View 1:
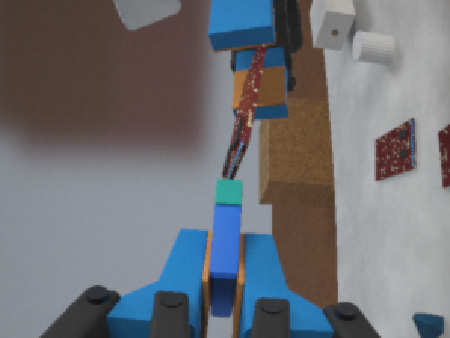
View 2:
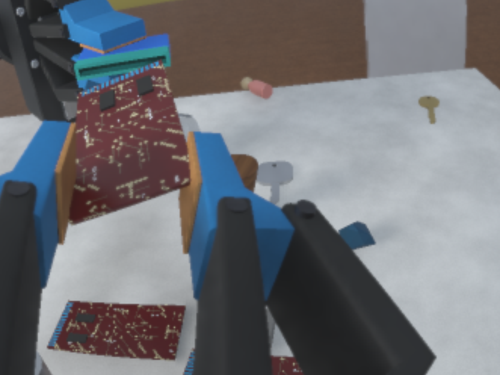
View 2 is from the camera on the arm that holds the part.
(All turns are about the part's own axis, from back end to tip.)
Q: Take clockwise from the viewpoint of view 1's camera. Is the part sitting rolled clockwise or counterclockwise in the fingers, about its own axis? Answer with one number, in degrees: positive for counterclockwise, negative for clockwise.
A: -26
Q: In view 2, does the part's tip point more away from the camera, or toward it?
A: away
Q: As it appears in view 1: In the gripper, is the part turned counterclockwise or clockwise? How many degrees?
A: 26° clockwise
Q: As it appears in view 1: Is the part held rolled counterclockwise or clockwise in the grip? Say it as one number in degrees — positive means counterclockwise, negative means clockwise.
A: -26
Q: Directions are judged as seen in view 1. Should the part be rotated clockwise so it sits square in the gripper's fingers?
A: no
